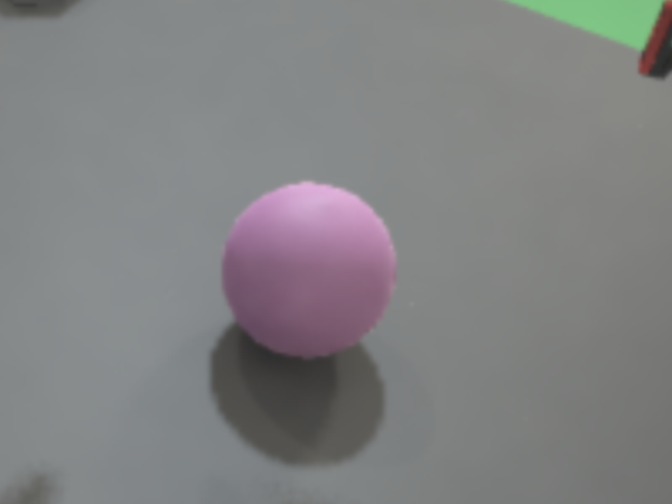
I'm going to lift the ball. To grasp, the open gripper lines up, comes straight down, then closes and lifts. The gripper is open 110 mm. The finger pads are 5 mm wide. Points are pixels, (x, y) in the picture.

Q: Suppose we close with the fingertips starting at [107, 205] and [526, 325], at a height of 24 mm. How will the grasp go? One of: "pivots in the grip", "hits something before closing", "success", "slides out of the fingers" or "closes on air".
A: success
